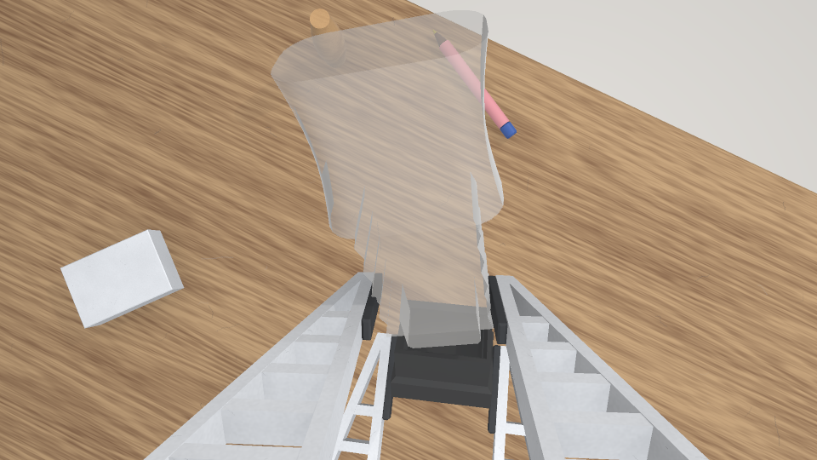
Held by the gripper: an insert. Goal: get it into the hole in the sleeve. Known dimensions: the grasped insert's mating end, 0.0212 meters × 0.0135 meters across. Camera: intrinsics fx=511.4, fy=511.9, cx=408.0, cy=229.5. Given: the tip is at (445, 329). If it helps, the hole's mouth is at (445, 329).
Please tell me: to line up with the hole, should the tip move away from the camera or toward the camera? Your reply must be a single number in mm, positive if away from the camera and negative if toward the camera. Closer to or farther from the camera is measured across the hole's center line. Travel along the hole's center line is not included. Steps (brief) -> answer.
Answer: Tip at (445, 329), hole at (445, 329)
Gap along the axis ≈ 4.6 mm
Pushed straight in, it lands at (444, 338)
Its miss has a component of 9.1 px toward the camera
Scale that way ≈ 2.64 px/mm
Offset = 9.1 / 2.64 = 3.4 mm
So: 3.4

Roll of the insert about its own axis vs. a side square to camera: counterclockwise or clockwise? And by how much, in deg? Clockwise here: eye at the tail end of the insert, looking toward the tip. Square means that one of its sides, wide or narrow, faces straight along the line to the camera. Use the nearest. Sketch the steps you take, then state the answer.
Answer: Across its tip, its midline runs from (413, 331) to (476, 326)
Square to the camera, that would run from (414, 336) to (475, 322)
So it's rolled about 11° clockwise
So: 11° clockwise

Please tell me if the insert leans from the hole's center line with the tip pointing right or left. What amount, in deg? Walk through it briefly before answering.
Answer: Tip at (445, 329)
50 mm back along its center line: (414, 198)
If it were straight, that would be at (450, 197)
The difference has a component of 36.4 px left
At about 4.23 px/mm, that's 36.4 / 4.23 = 8.6 mm
Its tail end leans asin(8.6 / 50) = 10° that way, so its tip points right
So: 10° right

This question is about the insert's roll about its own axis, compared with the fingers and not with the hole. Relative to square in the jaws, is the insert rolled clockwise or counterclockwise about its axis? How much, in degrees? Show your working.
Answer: Across its tip, its midline runs from (413, 331) to (476, 326)
Square in the fingers, that would run from (413, 331) to (476, 326)
So it's rolled about 0°
So: 0°

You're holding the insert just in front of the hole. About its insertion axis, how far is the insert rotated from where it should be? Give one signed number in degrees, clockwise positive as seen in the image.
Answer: -5°

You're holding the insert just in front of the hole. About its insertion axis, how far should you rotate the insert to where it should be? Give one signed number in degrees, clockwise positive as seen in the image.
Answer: +5°
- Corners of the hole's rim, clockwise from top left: (410, 305), (485, 312), (483, 355), (402, 347)
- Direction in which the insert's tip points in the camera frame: [0.19, 0.74, 0.64]
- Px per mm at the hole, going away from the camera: 2.6
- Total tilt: 10°
